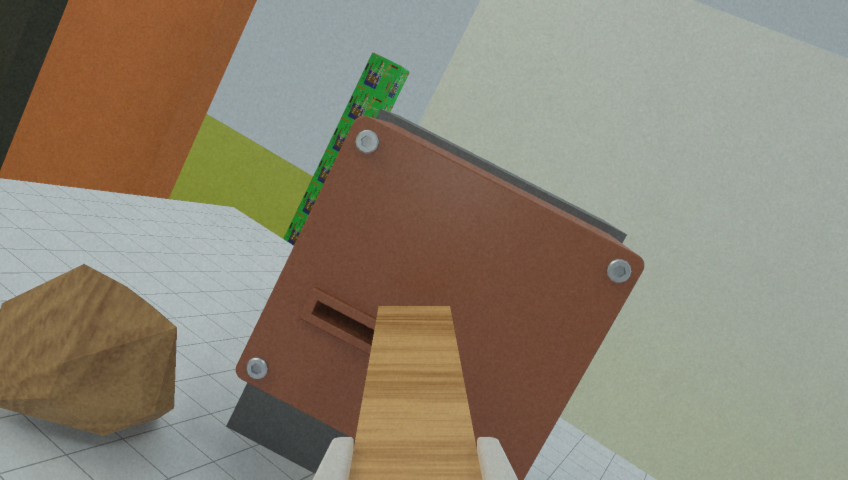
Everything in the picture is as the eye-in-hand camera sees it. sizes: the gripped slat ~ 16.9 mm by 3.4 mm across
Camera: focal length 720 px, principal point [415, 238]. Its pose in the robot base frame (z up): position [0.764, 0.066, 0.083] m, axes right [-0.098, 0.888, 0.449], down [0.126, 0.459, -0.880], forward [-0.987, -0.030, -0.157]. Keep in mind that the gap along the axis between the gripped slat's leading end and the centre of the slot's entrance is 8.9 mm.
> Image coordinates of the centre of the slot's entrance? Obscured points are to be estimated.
[344, 323]
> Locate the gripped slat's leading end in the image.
[414, 312]
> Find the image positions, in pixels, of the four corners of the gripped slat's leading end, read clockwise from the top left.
[378, 305], [449, 305], [449, 319], [378, 319]
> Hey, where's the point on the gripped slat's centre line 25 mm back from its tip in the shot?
[414, 346]
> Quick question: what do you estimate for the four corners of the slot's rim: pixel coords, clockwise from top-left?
[317, 300], [378, 332], [371, 345], [310, 314]
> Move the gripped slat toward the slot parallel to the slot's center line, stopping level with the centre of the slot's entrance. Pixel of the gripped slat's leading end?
[417, 304]
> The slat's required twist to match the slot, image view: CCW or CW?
CW
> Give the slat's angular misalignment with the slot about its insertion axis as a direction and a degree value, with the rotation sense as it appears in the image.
anticlockwise 27 deg
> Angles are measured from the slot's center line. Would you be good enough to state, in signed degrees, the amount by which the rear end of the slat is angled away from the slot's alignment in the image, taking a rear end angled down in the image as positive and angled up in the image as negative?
+3°
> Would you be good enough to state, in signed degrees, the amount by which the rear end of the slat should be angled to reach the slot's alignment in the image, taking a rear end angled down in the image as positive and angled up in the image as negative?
-3°
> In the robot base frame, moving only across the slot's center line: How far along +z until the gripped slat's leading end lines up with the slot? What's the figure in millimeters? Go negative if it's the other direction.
-13.2
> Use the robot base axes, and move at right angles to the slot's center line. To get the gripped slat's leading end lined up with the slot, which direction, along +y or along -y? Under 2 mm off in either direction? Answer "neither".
-y
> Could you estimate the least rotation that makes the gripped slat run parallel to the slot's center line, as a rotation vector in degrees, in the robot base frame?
[0, 0, -7]
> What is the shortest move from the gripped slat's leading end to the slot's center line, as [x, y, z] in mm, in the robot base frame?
[0.0, -14.3, -13.2]
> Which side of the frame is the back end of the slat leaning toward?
Right
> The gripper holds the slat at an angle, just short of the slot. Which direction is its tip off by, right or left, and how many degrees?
Left, 6 degrees
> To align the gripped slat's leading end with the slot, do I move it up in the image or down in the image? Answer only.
down
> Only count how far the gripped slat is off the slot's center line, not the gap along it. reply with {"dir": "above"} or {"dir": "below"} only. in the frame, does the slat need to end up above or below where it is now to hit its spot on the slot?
{"dir": "below"}
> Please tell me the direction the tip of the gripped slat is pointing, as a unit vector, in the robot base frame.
[-0.99, -0.11, 0.00]
